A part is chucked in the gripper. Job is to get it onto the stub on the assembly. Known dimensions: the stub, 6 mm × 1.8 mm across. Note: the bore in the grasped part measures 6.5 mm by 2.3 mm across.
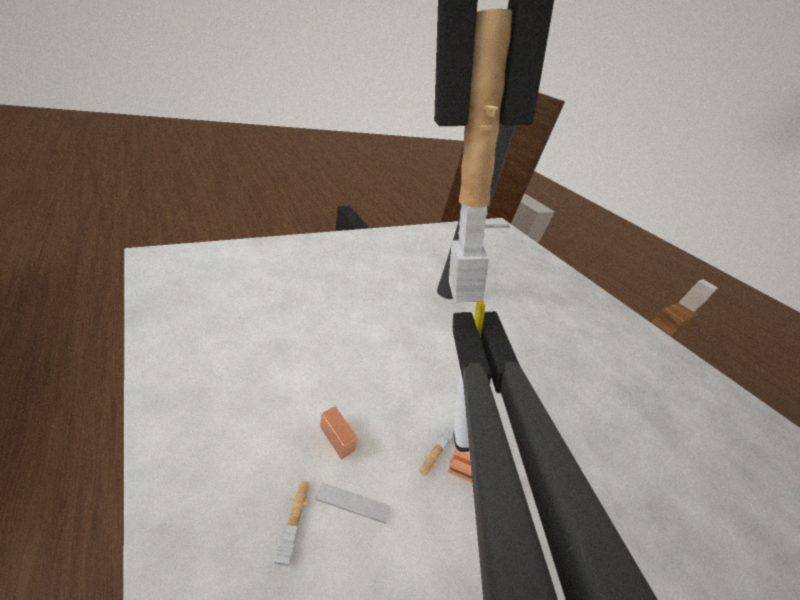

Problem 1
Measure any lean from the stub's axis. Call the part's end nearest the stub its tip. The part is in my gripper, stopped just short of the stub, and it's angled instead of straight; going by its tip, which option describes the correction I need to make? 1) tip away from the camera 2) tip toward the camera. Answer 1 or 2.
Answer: 1

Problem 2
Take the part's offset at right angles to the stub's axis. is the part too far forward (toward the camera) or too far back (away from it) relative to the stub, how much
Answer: too far forward, 4.4 mm

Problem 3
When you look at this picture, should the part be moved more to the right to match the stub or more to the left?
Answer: right

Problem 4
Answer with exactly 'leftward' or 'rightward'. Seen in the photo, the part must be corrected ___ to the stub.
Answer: rightward

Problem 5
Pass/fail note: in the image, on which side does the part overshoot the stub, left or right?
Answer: Left
